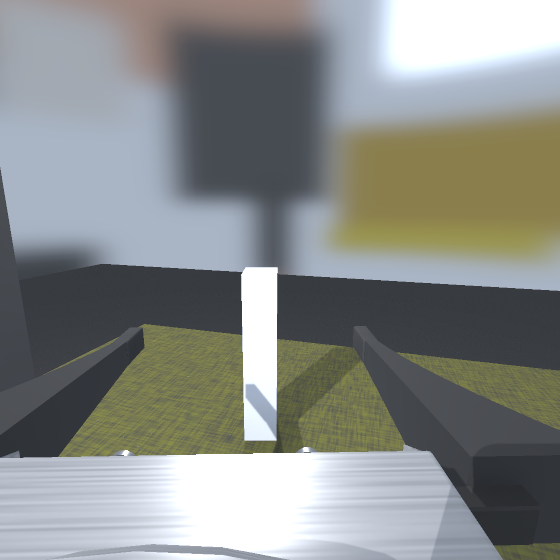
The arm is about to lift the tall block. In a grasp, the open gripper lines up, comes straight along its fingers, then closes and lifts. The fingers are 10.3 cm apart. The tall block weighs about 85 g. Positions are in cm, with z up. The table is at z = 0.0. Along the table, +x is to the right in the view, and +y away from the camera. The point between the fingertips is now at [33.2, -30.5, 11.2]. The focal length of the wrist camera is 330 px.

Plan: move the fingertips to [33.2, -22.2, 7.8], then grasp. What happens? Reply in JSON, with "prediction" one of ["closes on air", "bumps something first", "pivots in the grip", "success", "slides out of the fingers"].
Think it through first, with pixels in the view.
Open fingertips: [192, 336] and [327, 335]
Their height above the table: 7.8 cm
Way in: clear.
The fingers overlap it by 1.6 cm from their tips.
Width at the pads: 2.4 cm
Once gripped, the pads press on it head-on.
Weight: about 85 g
Center of mass: [261, 353]
The pads can hold that.
Answer: {"prediction": "success"}
